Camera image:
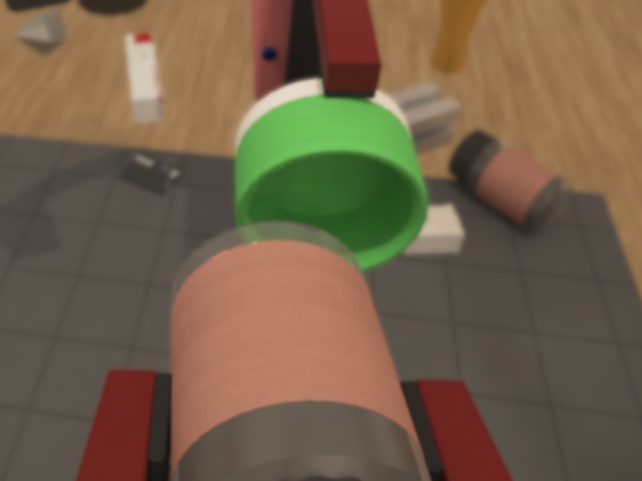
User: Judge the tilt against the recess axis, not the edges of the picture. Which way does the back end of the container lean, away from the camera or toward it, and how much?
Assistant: Toward the camera, 10 degrees.
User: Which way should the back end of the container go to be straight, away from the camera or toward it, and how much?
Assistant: Away from the camera, 10 degrees.
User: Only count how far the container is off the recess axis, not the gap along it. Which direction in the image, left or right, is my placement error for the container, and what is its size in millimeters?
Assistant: Left, 14 mm
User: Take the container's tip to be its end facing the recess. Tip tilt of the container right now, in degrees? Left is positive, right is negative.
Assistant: +5°
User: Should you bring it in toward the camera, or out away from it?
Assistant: Out away from it
